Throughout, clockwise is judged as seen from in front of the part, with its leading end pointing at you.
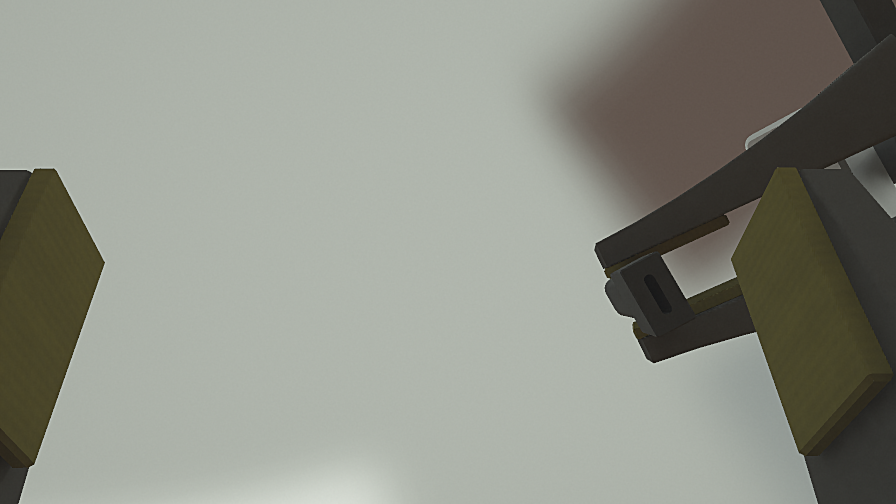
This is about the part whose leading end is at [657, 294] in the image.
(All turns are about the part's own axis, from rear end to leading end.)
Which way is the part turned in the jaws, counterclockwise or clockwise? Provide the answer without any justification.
counterclockwise
